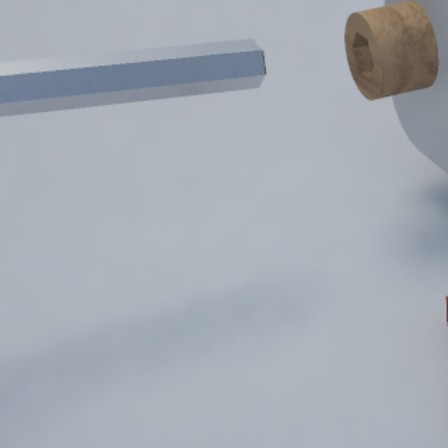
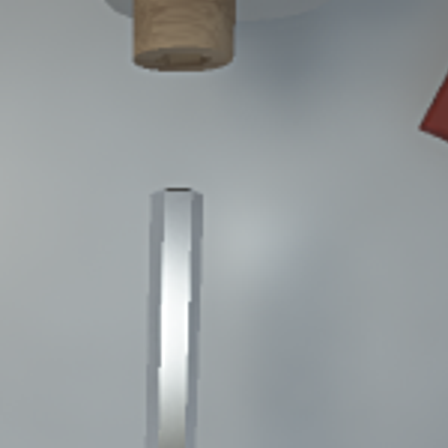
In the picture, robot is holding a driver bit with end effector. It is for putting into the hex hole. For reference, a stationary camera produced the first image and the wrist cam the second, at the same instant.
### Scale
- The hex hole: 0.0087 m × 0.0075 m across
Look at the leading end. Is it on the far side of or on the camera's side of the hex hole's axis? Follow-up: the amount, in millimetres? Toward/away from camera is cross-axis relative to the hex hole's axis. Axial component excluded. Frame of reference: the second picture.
camera's side, 2.8 mm

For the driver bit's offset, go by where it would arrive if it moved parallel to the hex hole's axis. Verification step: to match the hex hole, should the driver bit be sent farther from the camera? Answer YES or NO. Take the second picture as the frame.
YES

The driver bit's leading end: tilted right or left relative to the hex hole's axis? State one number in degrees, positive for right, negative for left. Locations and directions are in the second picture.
0

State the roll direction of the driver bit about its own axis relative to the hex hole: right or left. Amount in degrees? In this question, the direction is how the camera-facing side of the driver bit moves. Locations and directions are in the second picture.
right, 9°

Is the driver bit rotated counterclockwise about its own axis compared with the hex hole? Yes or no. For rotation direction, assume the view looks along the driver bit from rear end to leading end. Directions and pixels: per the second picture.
no

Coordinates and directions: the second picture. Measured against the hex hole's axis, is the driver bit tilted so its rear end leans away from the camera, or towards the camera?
towards

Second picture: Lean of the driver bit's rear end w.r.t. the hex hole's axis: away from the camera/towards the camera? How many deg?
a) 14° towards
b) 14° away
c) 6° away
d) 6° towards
d
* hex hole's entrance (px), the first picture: (363, 56)
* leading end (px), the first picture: (258, 63)
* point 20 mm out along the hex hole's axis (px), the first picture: (252, 80)
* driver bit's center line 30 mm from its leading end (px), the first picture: (76, 82)
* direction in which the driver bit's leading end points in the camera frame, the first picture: [0.87, -0.19, 0.45]
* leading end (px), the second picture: (177, 192)
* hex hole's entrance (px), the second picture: (182, 60)
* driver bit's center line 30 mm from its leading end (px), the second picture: (171, 391)
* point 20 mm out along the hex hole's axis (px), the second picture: (178, 202)
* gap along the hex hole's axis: 18.6 mm
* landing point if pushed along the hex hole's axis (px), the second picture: (181, 55)
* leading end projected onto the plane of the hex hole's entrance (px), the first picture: (362, 41)

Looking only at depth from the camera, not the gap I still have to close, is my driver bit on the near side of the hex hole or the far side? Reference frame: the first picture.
It's on the near side.

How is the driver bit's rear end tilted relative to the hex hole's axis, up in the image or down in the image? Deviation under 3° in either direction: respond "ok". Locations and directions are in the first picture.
up

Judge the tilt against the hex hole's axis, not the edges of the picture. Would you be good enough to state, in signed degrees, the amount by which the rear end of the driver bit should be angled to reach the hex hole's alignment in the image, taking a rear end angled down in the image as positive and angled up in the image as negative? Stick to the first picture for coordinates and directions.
+6°

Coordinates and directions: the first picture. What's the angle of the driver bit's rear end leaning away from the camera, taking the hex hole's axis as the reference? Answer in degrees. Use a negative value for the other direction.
-3
